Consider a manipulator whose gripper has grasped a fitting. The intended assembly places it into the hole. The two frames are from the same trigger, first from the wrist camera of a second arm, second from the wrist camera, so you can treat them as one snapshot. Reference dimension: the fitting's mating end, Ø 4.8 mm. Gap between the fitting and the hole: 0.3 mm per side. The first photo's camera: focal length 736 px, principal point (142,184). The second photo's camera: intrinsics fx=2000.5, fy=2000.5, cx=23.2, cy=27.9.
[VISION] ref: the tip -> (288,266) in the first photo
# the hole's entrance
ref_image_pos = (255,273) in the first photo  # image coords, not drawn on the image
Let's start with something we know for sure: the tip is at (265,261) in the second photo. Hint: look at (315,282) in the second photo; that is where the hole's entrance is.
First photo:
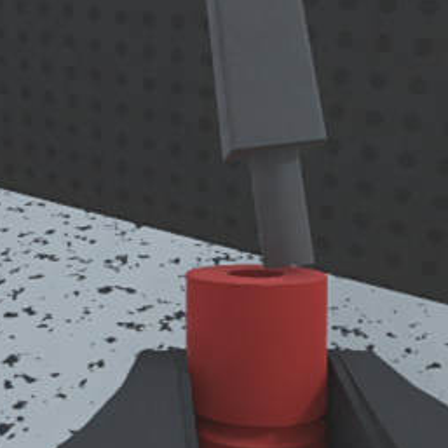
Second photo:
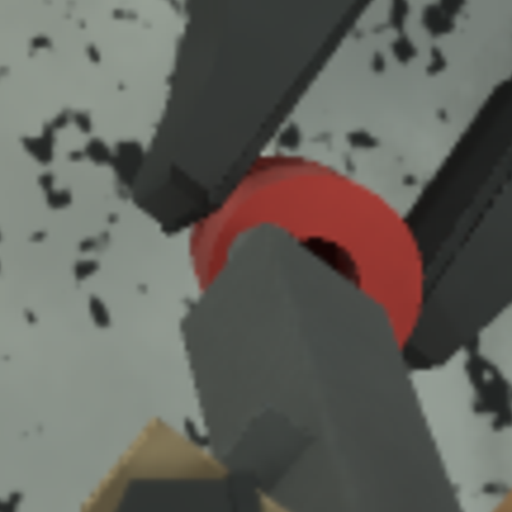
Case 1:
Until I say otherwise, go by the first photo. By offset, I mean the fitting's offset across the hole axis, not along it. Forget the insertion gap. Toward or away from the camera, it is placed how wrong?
Too far away from the camera
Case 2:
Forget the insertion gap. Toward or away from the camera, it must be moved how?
Toward the camera
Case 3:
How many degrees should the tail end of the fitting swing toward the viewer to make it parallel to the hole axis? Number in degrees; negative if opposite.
7
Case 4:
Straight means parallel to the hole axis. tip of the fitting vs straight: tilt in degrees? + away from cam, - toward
-7°
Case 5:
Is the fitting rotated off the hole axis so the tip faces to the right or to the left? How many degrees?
8° right
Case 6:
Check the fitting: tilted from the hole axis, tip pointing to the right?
yes
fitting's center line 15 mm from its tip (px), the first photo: (267,114)
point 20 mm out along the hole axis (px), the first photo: (256,62)
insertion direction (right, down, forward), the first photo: [0.00, 1.00, 0.02]
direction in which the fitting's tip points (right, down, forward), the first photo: [0.12, 0.99, -0.12]
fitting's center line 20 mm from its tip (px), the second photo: (299,374)
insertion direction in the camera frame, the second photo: [0.03, 0.01, 1.00]
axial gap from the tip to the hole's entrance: 0.6 mm
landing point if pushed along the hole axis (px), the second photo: (264,260)
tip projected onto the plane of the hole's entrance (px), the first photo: (288,272)
